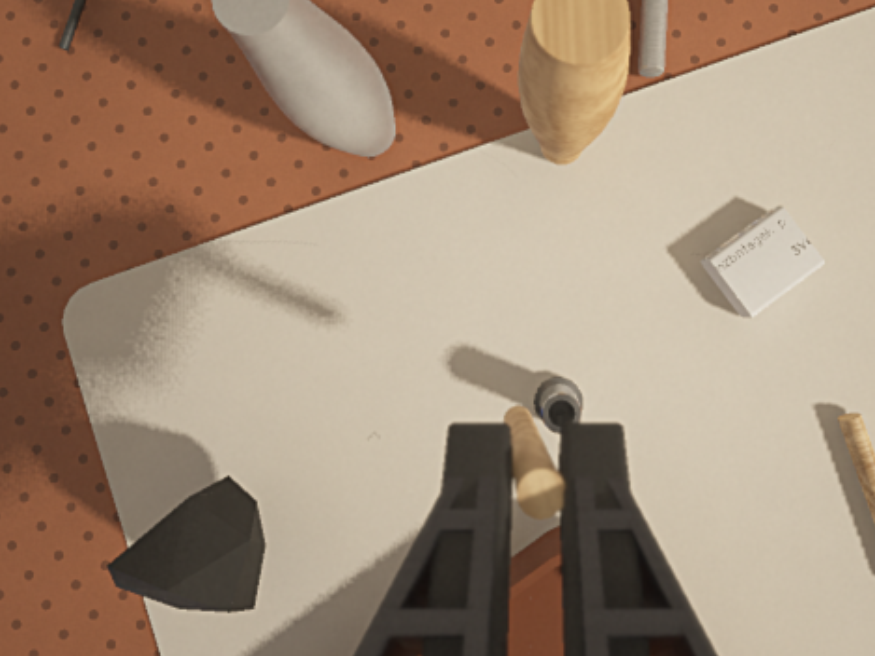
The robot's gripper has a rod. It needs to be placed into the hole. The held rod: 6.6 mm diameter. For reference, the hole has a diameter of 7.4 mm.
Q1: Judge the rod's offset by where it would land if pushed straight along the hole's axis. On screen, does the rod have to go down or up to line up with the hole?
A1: Down

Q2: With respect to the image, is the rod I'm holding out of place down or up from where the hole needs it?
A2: up

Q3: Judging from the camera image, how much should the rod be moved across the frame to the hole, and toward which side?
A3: 11.3 mm toward the right

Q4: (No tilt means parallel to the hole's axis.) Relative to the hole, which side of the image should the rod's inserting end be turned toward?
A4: Right

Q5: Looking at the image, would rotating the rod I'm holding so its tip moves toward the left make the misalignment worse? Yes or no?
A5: Yes

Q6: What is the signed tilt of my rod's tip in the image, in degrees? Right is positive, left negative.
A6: -5°
